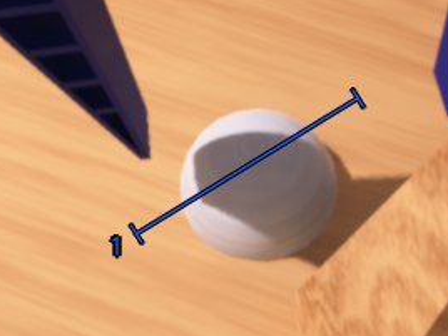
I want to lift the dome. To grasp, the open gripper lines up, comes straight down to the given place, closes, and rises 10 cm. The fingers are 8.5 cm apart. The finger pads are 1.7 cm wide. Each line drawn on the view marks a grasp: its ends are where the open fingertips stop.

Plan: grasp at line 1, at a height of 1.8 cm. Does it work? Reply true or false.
false
